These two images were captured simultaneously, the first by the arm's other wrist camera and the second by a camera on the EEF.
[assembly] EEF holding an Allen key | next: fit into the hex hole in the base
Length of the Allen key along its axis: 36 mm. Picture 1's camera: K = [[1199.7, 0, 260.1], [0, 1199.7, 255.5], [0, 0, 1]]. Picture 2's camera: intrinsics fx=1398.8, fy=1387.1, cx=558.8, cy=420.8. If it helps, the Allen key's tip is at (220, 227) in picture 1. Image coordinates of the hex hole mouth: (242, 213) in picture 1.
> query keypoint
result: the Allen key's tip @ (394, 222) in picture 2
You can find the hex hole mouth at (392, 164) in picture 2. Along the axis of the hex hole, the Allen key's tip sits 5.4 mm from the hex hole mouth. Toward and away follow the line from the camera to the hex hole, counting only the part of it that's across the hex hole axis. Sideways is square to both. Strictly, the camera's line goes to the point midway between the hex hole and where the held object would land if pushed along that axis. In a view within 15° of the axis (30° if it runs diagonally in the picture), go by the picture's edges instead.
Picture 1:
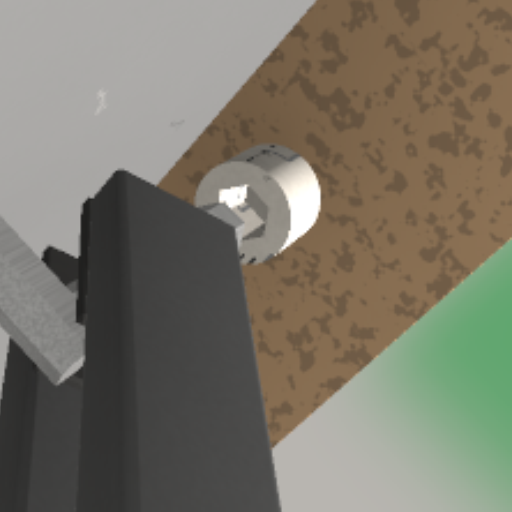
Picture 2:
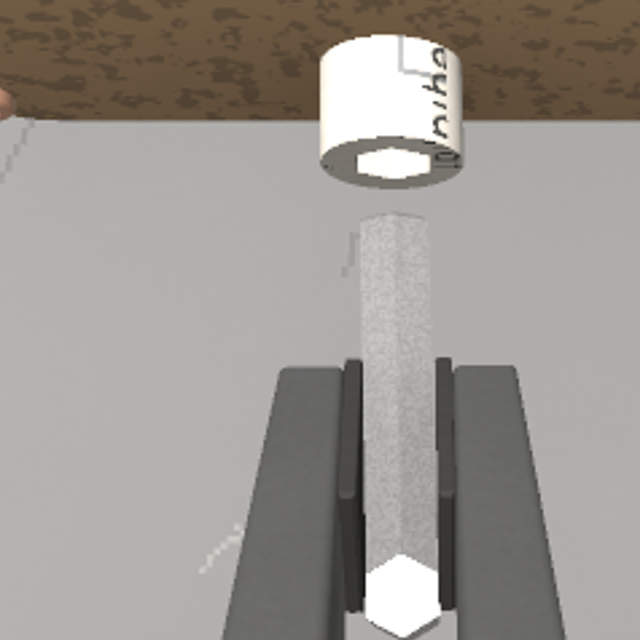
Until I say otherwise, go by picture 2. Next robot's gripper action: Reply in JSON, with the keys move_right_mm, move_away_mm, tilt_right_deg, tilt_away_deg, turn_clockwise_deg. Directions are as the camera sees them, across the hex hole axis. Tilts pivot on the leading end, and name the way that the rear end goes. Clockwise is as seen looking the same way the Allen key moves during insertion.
{"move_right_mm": -0.1, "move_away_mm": 0.0, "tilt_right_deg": 0, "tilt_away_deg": 0, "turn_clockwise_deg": 0}
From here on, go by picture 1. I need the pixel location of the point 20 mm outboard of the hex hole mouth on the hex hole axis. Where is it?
(157, 268)
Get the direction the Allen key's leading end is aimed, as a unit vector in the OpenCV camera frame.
[0.42, -0.31, 0.85]
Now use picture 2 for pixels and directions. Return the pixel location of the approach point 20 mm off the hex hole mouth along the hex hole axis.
(396, 387)
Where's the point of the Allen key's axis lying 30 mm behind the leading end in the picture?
(402, 569)
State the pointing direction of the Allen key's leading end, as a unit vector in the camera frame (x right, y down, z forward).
[-0.04, -0.98, 0.19]
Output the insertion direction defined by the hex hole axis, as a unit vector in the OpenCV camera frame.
[-0.04, -0.98, 0.19]
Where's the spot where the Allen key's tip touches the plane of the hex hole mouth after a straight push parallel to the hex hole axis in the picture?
(393, 164)
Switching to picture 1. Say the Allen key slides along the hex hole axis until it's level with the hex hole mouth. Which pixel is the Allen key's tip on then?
(241, 213)
